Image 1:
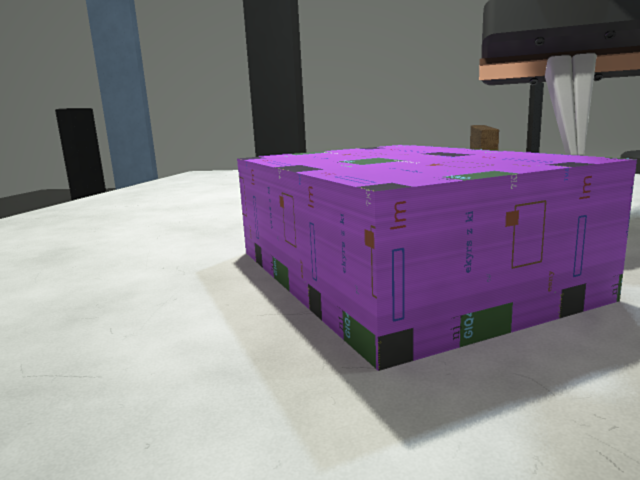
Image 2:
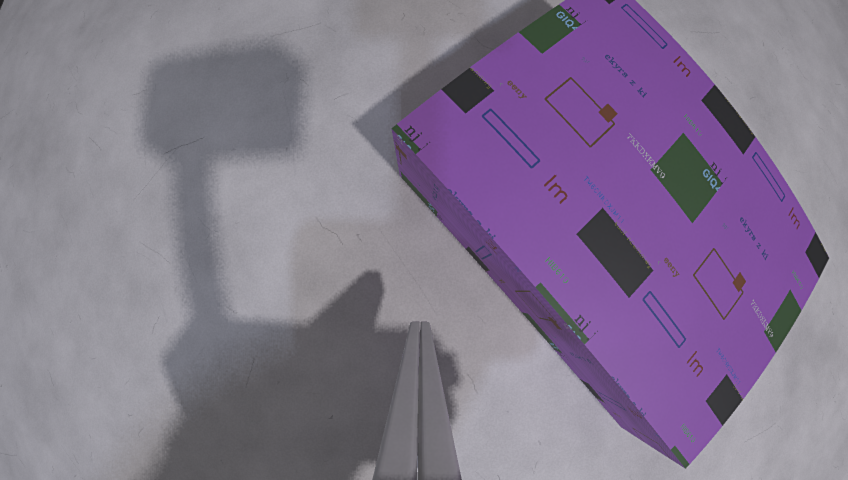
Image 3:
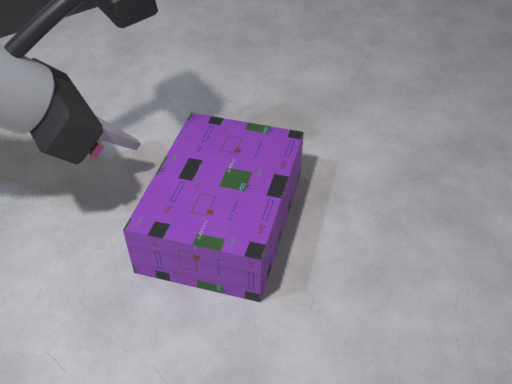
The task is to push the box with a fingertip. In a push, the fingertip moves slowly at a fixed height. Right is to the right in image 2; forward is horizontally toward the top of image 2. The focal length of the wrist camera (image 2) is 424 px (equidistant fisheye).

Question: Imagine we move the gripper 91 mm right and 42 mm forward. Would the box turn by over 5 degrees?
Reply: No.

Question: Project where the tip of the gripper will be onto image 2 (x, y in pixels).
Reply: (673, 199)

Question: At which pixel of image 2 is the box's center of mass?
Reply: (633, 214)

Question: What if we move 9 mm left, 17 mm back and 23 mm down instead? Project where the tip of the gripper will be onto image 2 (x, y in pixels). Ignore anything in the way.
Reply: (396, 369)

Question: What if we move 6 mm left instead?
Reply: (398, 328)

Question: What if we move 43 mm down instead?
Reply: (420, 319)

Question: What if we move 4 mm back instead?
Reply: (419, 342)

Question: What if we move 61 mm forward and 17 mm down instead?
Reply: (420, 153)

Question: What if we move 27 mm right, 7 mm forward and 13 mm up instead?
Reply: (517, 305)

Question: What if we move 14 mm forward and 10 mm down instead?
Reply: (420, 283)
